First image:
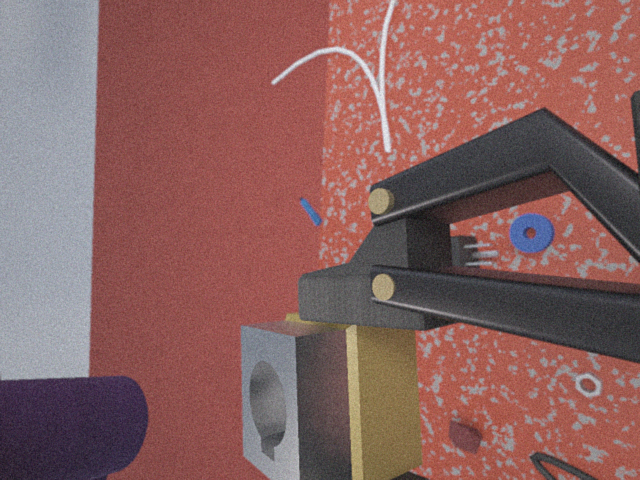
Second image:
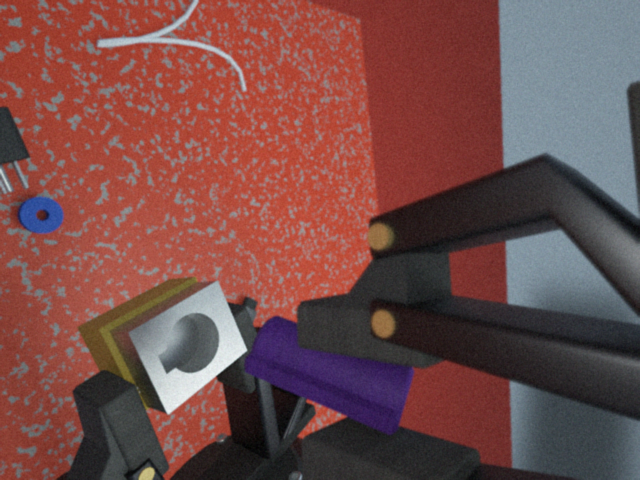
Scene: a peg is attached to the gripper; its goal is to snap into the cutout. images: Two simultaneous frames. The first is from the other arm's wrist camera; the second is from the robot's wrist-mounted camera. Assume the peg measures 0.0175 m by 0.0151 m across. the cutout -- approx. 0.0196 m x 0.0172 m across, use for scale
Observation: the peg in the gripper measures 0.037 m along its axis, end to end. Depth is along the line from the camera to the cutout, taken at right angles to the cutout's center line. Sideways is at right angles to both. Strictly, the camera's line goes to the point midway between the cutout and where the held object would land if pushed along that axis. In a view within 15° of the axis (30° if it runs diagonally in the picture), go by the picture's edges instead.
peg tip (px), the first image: (120,421)
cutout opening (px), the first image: (266,402)
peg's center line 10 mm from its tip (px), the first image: (63,430)
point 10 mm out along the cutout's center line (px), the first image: (220,413)
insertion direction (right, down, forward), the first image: [0.82, 0.02, 0.57]
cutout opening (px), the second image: (194,342)
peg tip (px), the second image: (263,342)
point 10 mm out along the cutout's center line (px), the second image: (214,344)
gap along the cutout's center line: 28 mm
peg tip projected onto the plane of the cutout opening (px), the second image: (201,337)
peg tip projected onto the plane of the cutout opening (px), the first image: (266,389)
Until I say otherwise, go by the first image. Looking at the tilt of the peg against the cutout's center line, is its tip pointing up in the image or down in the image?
down
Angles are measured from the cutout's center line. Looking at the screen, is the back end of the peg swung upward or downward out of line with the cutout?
upward
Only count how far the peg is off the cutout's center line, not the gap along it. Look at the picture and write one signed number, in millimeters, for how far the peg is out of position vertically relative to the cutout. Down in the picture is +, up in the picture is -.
-3 mm
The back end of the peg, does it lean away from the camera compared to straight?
No
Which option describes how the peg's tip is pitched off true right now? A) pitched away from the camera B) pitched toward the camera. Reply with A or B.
A
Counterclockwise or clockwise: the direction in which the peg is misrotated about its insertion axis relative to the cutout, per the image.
clockwise
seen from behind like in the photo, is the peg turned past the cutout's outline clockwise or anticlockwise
clockwise
